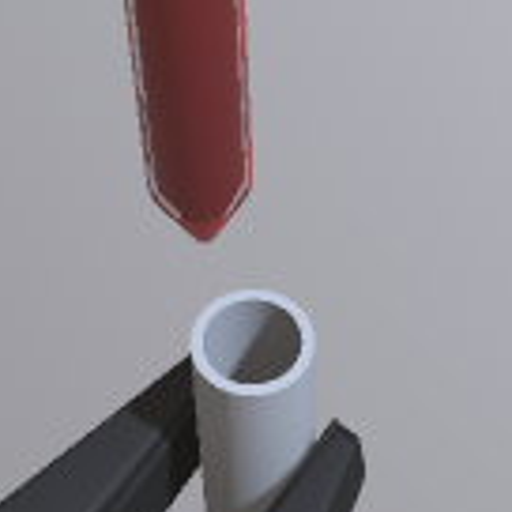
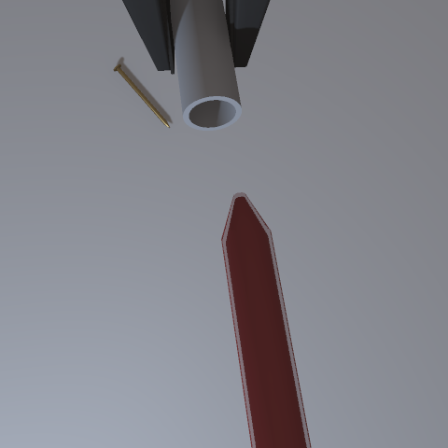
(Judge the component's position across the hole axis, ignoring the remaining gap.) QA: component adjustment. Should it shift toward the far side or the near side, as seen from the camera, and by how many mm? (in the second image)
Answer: Far side, 2.9 mm
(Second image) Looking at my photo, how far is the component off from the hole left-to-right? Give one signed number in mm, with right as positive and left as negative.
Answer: +2.9 mm
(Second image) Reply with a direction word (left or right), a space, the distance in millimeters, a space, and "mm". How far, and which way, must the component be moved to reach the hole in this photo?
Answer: left 2.9 mm
